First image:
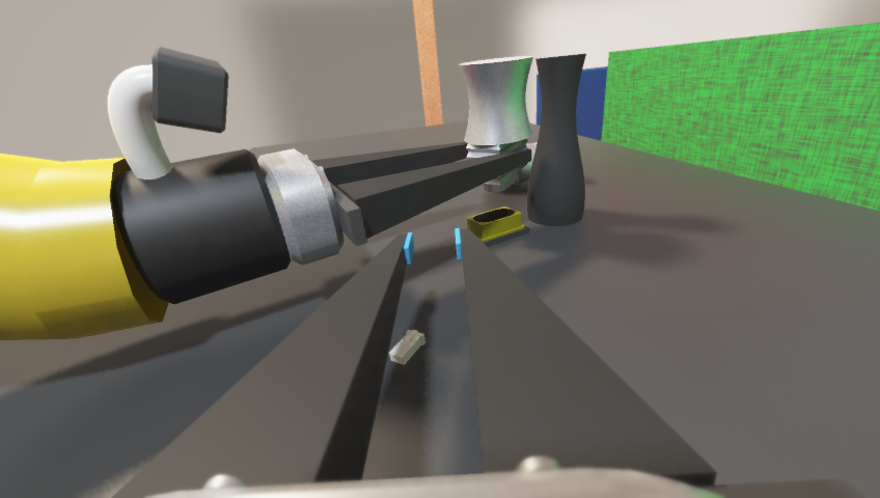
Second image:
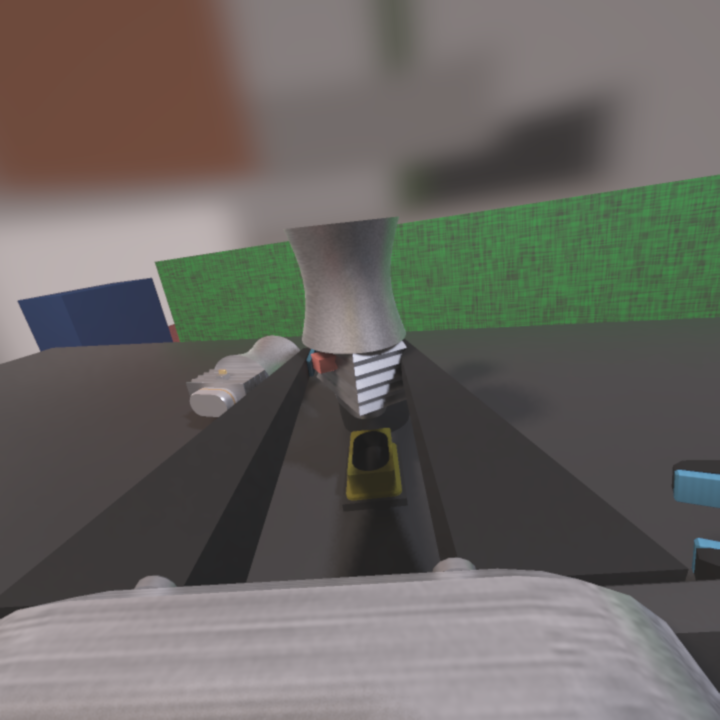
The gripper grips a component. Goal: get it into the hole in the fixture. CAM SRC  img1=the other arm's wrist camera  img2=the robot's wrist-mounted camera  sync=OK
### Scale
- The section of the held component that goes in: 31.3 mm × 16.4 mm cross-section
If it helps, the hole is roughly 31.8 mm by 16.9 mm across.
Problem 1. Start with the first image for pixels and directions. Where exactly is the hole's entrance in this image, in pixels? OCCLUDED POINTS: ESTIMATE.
(494, 215)

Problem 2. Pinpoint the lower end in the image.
(499, 184)

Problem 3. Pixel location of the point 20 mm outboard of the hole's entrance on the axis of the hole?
(493, 187)

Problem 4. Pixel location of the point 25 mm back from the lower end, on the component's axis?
(498, 149)

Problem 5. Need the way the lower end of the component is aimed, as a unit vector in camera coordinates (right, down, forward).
[0.10, 0.88, 0.47]

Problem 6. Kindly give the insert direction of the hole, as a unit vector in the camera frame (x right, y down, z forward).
[0.09, 0.90, 0.42]

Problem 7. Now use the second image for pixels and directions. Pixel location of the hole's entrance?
(370, 449)

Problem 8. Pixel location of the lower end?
(360, 403)

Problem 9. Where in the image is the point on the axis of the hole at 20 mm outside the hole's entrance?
(364, 410)

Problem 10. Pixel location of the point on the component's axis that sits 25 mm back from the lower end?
(354, 353)

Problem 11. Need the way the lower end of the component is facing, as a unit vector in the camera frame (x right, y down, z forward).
[0.10, 0.93, 0.36]

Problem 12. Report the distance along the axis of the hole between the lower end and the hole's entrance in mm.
20.1 mm

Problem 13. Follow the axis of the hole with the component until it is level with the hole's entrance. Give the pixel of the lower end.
(366, 441)

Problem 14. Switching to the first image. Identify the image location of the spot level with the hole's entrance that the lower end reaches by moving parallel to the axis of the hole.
(500, 212)

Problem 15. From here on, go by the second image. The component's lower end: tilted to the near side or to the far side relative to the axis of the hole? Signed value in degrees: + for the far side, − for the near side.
2

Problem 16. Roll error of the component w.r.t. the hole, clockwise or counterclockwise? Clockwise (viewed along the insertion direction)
Counterclockwise

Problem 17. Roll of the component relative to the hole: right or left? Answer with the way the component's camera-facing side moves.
Right

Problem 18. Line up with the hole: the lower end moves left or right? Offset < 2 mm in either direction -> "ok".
ok

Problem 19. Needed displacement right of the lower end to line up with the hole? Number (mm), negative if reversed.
1.3

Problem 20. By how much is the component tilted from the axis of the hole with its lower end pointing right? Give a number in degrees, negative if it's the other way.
-2

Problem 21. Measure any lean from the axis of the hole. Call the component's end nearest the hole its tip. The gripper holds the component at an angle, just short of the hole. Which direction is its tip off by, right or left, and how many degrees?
Left, 2 degrees

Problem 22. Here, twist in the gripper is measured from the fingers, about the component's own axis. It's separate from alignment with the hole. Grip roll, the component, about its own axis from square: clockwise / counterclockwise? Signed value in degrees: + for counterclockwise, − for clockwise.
28

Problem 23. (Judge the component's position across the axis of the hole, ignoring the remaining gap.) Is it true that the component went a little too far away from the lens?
Yes

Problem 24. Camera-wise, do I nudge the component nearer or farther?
nearer
